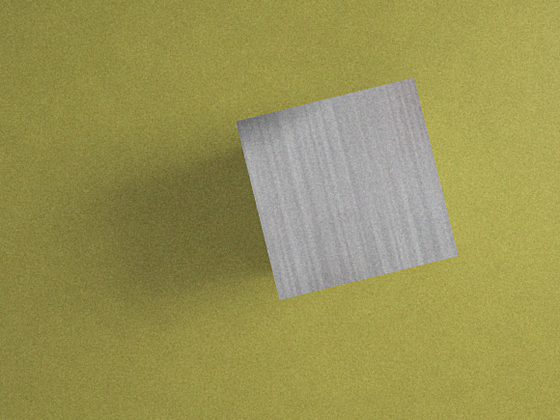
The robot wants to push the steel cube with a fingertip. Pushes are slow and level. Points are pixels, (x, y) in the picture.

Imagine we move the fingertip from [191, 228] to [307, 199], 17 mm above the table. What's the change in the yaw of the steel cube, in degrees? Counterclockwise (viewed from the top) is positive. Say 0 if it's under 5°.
0
